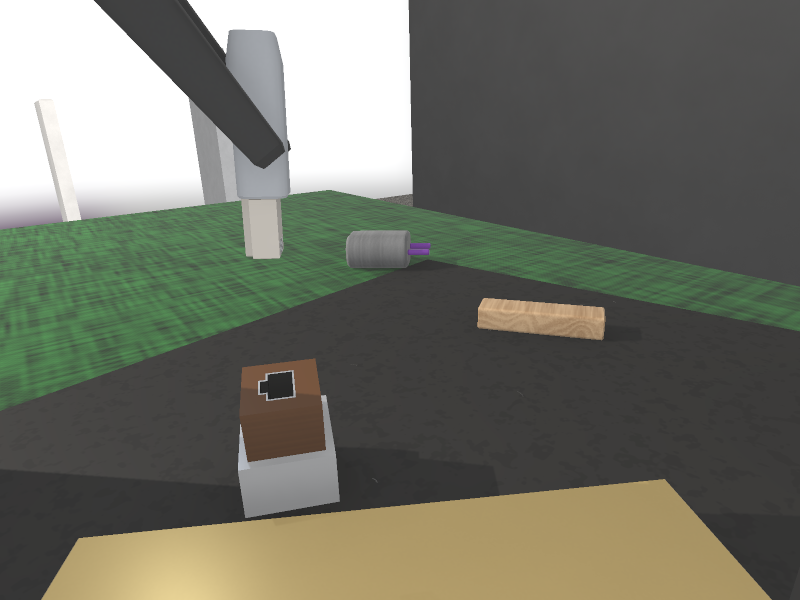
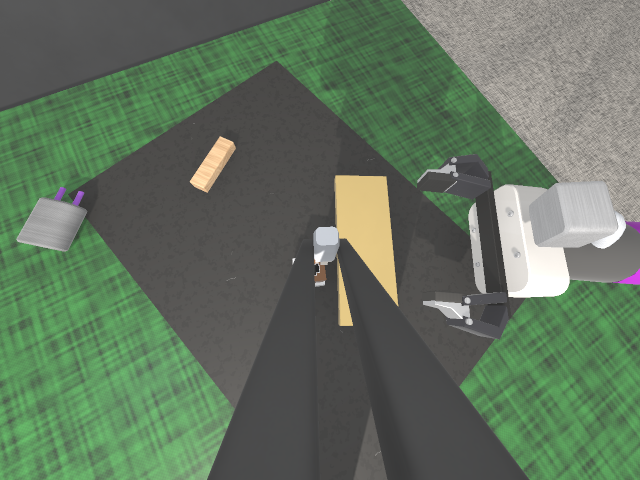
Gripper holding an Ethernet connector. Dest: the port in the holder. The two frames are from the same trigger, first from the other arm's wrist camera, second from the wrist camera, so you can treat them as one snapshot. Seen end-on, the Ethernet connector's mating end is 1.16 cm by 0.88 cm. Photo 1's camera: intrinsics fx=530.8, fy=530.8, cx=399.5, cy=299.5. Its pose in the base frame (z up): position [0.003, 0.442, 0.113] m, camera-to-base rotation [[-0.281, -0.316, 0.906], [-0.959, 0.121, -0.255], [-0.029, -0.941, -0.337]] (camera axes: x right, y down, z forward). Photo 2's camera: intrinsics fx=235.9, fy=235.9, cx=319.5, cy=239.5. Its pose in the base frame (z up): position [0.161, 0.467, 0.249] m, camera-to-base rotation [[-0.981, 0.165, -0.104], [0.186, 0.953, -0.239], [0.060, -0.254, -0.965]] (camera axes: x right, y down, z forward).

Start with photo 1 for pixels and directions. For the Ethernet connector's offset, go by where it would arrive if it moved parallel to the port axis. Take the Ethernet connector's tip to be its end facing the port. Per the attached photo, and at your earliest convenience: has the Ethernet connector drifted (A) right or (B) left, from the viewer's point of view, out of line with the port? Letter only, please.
A
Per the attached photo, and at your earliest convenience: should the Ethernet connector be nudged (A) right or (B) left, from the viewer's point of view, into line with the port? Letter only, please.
B
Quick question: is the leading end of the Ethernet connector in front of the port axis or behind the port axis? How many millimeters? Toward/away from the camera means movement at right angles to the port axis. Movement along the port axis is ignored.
0.5 mm in front
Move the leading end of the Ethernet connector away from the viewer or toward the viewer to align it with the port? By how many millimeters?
0.5 mm away
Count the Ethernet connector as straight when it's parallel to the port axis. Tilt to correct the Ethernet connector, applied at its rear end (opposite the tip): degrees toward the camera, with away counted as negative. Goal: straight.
11°
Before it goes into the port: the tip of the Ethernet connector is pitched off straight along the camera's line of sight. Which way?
Toward the lens
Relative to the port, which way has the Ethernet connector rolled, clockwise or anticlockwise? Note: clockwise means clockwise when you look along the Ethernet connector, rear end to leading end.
clockwise
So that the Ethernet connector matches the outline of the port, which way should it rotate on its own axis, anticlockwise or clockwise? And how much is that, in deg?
6° anticlockwise
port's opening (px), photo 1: (280, 385)
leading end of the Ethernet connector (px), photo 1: (269, 254)
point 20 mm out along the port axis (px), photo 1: (273, 328)
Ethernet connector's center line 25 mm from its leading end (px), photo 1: (262, 155)
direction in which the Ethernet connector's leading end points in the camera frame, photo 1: [0.00, 0.95, 0.30]
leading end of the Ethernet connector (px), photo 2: (323, 257)
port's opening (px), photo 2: (312, 268)
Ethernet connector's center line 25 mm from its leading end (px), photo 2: (324, 249)
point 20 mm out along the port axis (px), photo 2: (316, 264)
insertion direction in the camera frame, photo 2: [-0.21, 0.27, 0.94]
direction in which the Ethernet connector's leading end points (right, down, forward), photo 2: [-0.02, 0.29, 0.96]
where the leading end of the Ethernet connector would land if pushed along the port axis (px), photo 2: (312, 267)
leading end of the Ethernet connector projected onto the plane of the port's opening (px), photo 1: (285, 385)
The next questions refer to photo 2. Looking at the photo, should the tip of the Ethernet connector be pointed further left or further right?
It should be pointed further left.
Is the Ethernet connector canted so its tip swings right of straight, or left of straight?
Right
